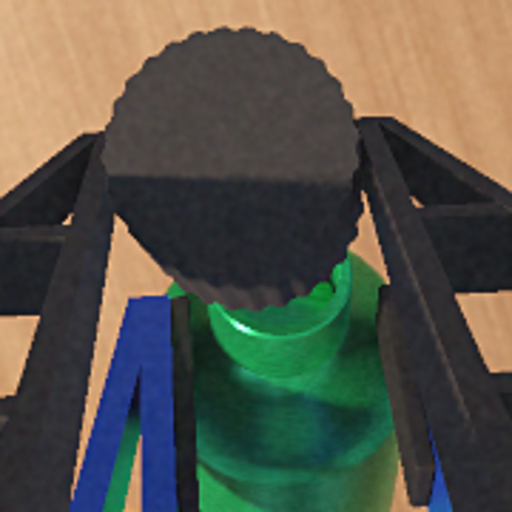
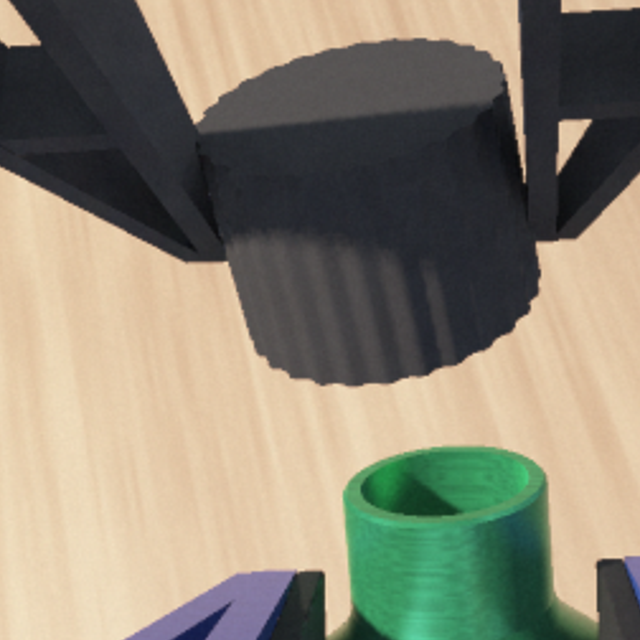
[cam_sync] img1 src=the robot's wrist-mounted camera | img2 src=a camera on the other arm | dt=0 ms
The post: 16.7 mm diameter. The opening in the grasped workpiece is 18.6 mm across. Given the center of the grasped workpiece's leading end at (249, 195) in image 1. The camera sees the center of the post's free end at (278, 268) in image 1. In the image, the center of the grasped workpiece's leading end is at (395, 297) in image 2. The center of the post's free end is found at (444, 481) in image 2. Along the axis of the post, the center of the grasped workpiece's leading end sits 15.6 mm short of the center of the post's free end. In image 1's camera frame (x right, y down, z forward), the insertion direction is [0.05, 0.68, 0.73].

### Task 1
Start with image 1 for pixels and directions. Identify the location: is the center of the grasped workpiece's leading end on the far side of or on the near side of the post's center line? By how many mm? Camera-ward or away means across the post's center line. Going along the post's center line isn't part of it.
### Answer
0.1 mm to the near side
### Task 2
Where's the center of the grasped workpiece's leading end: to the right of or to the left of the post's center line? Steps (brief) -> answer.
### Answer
Leading end at (249, 195), post at (278, 268)
Gap along the axis ≈ 15.6 mm
Pushed straight on, it lands at (253, 269)
Its miss has a component of 25.5 px left
Scale that way ≈ 8.87 px/mm
Offset = 25.5 / 8.87 = 2.9 mm
Final answer: left
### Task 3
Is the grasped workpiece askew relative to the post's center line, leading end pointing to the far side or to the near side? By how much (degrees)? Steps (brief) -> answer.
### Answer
Leading end at (249, 195)
10 mm back along its center line: (238, 168)
If it were straight, that would be at (247, 139)
The difference has a component of 25.8 px to the near side
At about 8.69 px/mm, that's 25.8 / 8.69 = 3.0 mm
Its back end leans asin(3.0 / 10) = 17° that way, so its leading end points to the far side
Final answer: 17° to the far side
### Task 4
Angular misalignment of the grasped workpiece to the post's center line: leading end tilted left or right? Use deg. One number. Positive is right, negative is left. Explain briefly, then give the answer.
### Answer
Leading end at (249, 195)
10 mm back along its center line: (238, 168)
If it were straight, that would be at (247, 139)
The difference has a component of 9.5 px left
At about 10.38 px/mm, that's 9.5 / 10.38 = 0.9 mm
Its back end leans asin(0.9 / 10) = 5° that way, so its leading end points right
Final answer: +5
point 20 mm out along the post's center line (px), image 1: (277, 170)
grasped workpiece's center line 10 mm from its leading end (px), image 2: (370, 187)
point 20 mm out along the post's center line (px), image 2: (427, 240)
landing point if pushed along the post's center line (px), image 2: (409, 483)
